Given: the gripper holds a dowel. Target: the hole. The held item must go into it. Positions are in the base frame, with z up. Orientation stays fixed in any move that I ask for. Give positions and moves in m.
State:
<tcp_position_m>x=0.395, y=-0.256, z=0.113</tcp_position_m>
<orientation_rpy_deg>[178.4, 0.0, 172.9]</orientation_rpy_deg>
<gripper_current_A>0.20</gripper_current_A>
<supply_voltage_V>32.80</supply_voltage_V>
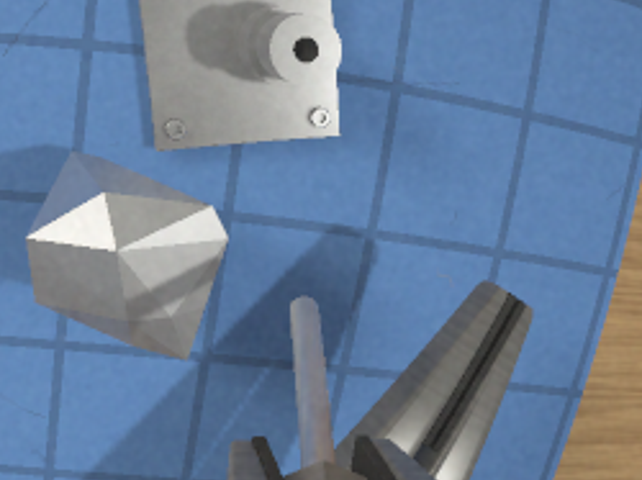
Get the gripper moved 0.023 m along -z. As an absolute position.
x=0.395, y=-0.256, z=0.090
